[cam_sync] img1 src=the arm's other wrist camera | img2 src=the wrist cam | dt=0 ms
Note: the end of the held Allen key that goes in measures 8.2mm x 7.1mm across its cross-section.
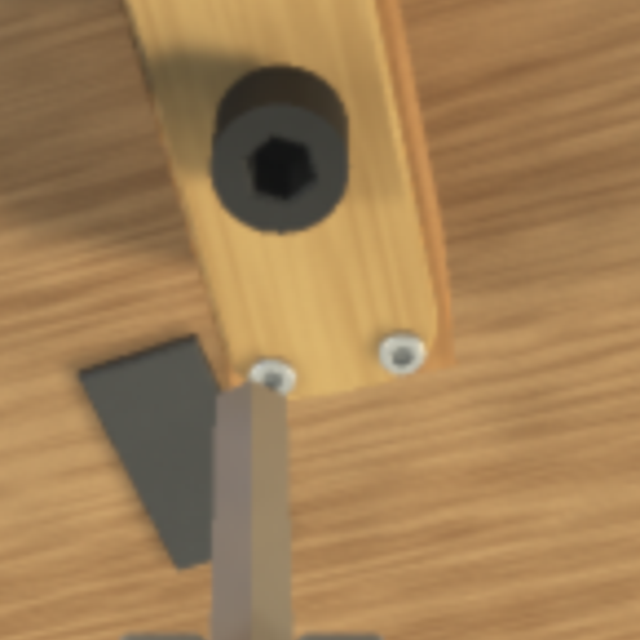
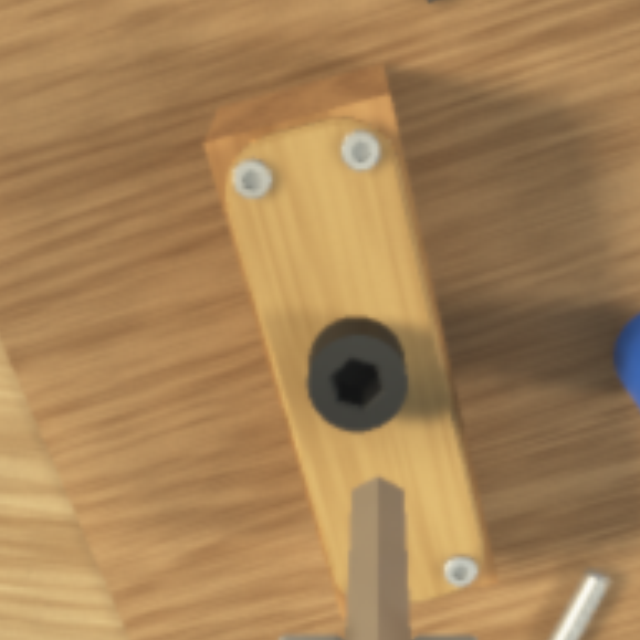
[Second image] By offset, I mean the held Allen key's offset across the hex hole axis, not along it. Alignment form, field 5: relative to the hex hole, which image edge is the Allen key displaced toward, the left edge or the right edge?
Right edge
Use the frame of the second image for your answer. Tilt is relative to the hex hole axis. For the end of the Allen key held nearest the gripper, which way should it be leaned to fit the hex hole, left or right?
right
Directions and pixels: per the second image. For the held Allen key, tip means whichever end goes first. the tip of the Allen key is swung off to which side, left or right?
right
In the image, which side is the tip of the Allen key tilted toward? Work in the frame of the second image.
Right
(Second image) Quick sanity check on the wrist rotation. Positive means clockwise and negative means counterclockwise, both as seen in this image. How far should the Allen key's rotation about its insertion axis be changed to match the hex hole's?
-13.7°
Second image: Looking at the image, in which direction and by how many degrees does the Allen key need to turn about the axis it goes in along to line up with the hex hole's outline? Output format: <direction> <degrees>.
counterclockwise 13.7
